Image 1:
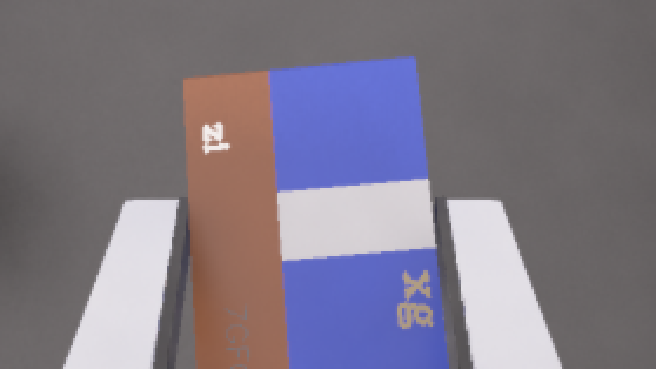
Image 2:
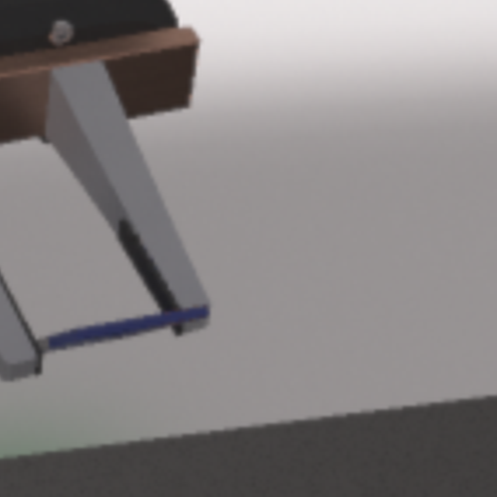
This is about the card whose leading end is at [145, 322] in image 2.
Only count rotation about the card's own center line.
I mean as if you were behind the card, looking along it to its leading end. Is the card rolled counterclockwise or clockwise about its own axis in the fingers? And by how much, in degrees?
Counterclockwise, 4°

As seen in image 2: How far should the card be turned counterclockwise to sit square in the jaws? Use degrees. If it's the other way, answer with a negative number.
4

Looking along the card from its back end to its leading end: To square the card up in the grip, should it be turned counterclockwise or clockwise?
Clockwise
